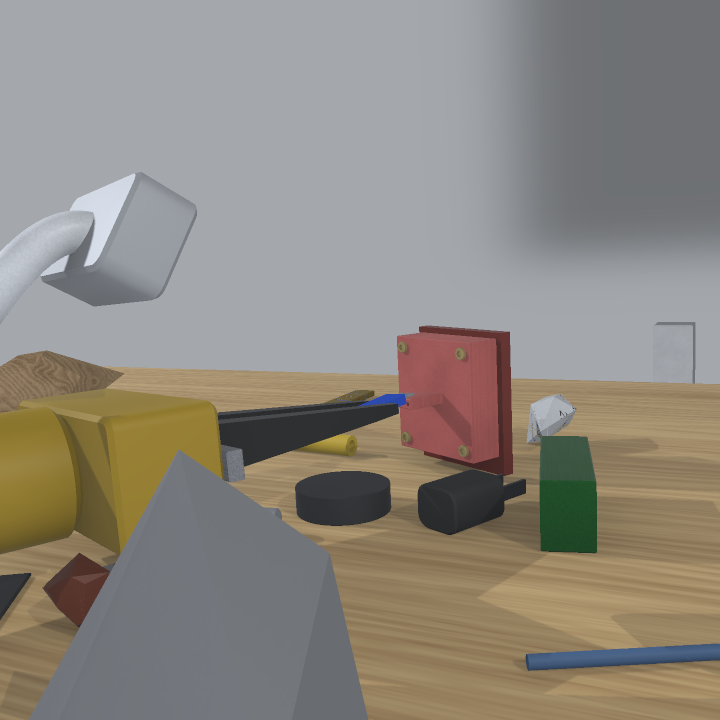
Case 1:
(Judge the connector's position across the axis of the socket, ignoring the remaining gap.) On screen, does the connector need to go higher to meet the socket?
No

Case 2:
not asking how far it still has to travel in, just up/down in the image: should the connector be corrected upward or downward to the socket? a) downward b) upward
a

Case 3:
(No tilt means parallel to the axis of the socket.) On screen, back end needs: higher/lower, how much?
Higher, 8.6°

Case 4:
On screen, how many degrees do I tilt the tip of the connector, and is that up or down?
8.6°, down

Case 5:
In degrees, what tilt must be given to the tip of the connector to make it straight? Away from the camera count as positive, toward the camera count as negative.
-9.4°

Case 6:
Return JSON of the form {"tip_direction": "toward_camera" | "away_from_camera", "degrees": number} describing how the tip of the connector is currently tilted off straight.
{"tip_direction": "away_from_camera", "degrees": 9.4}

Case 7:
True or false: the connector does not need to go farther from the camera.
False

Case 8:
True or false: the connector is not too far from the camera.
True
